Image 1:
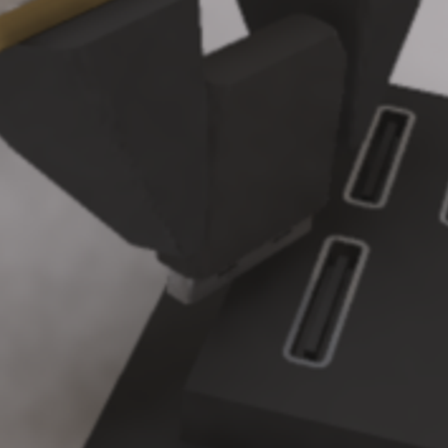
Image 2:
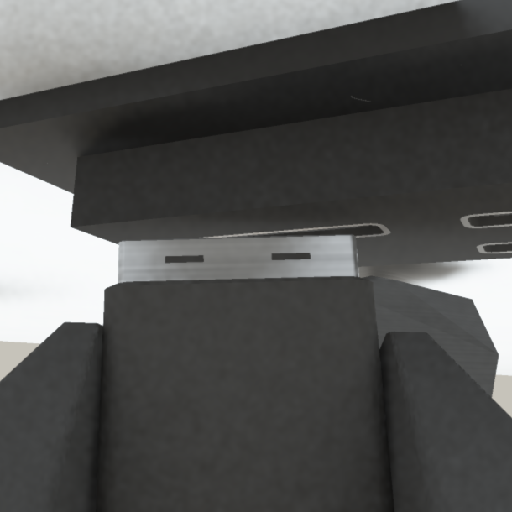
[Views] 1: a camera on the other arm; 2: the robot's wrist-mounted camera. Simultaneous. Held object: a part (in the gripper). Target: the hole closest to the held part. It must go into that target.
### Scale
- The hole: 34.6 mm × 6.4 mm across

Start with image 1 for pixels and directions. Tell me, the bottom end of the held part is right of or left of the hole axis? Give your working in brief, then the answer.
Leading end at [241, 259], hole at [327, 298]
Gap along the axis ≈ 4.5 mm
Pushed straight in, it lands at [239, 278]
Its miss has a component of 89.8 px left
Scale that way ≈ 5.49 px/mm
Offset = 89.8 / 5.49 = 16.4 mm
=> Left
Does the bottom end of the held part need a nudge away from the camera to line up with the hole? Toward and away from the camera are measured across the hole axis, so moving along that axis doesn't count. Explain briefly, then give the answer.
Image 1: leading end at [241, 259], hole at [327, 298]
Image 2: leading end at [237, 241], hole at [280, 237]
Let g be the gap along the axis, d the offset away from image 1's camera, and s the offset to the right in image 1
s ≈ -16.4 mm
In image 1 it looks 4.9 mm out along the axis: 0.76 g + 0.65 d + 0.03 s = 4.9
In image 2 it looks 0.8 mm out along the axis: 0.97 g - 0.13 d + 0.2 s = 0.8
Solving: g = 4.6 mm, d = 2.9 mm
=> No
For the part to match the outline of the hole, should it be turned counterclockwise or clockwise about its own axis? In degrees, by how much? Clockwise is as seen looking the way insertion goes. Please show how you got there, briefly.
Across its leading end, its midline runs from [228, 252] to [254, 266]
Matched to the hole, that would run from [225, 255] to [257, 263]
So it's rolled about 25° clockwise
=> 25° counterclockwise
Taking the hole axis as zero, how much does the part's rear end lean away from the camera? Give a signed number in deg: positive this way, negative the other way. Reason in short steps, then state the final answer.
If it were straight, the part would be seen about 50° from end-on
It's seen about 54° from end-on
Its rear end leans 54 - 50 = 4° away from the camera, so its leading end points towards the camera
=> +4
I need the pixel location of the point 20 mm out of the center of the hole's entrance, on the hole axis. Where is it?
[339, 212]
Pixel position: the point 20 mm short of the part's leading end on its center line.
[250, 166]
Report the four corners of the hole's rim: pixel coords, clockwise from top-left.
[332, 238], [364, 245], [322, 364], [287, 356]
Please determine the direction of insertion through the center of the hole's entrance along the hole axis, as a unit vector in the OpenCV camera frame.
[-0.13, 0.76, 0.63]
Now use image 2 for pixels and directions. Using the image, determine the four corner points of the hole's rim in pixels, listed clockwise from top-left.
[182, 240], [376, 224], [386, 233], [200, 247]
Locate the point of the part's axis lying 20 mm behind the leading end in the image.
[241, 383]
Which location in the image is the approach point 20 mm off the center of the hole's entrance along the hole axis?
[279, 357]
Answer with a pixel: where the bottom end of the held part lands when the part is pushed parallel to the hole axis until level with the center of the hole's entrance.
[237, 212]
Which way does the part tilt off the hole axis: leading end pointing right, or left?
Left
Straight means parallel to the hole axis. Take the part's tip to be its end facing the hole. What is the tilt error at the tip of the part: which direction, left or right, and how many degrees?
Left, 3°
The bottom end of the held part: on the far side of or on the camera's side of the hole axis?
Camera's side
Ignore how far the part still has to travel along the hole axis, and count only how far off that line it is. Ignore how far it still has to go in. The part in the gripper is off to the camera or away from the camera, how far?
To the camera, 15.2 mm.
